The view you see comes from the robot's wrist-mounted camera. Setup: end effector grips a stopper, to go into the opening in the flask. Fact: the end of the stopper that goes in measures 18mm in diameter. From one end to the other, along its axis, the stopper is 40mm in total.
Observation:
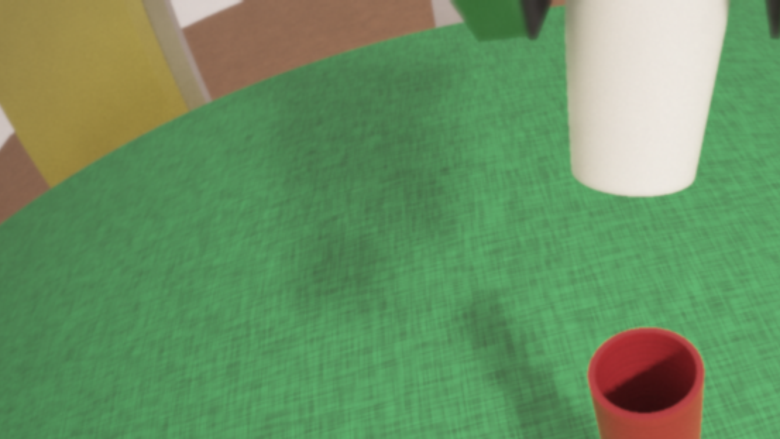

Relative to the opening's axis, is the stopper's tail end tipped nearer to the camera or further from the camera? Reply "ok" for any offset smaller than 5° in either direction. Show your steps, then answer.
If it were straight, the stopper would be seen about 59° from end-on
It's seen about 67° from end-on
Its tail end leans 67 - 59 = 8° further from the camera, so its tip points nearer to the camera
Final answer: Further
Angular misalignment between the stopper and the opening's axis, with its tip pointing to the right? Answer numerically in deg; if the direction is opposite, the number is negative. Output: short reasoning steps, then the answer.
Tip at (633, 169)
20 mm back along its center line: (645, 15)
If it were straight, that would be at (625, 19)
The difference has a component of 21.1 px to the right
At about 9.08 px/mm, that's 21.1 / 9.08 = 2.3 mm
Its tail end leans asin(2.3 / 20) = 7° that way, so its tip points to the left
Final answer: -7
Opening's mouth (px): (645, 370)
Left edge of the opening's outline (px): (594, 374)
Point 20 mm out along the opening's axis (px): (639, 288)
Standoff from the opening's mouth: 40.5 mm
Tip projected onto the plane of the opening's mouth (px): (646, 366)
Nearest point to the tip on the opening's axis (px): (632, 173)
